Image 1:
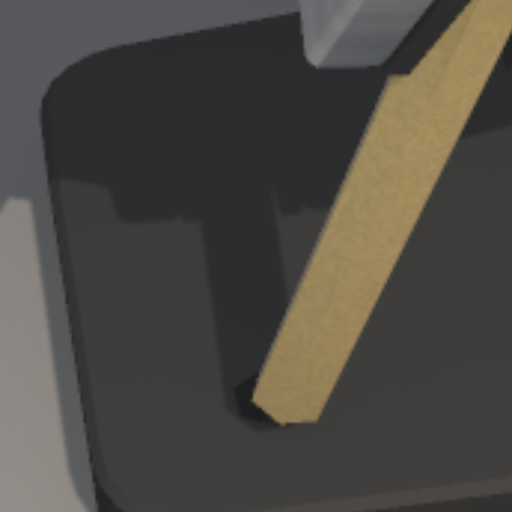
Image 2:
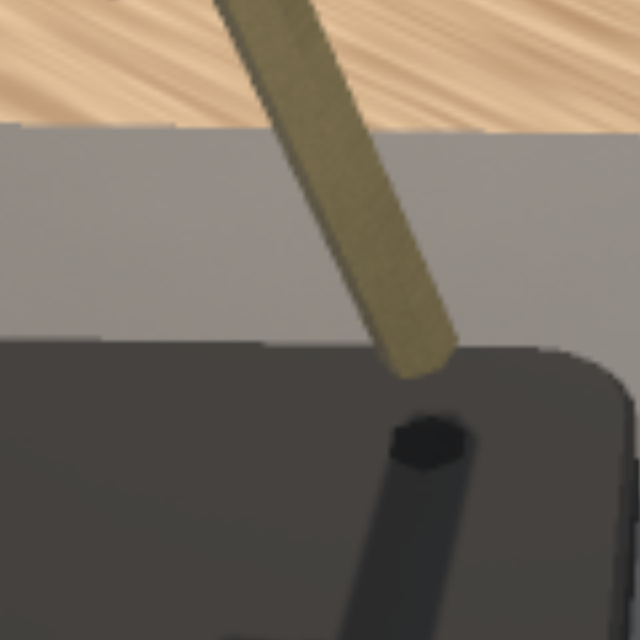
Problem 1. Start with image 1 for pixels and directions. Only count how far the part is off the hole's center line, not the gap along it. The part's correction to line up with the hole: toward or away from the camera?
Away
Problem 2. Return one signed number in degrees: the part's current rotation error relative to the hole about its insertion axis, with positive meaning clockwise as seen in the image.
22.5
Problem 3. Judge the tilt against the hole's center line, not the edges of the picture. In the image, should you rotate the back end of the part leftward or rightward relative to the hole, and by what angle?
Leftward, 14.3°
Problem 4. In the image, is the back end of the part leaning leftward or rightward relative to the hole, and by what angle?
Rightward, 14.3°
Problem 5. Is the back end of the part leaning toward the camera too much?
No
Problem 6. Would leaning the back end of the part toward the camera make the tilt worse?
No
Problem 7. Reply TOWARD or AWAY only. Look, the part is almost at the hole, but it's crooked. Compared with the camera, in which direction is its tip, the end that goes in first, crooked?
TOWARD
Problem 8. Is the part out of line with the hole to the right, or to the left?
right
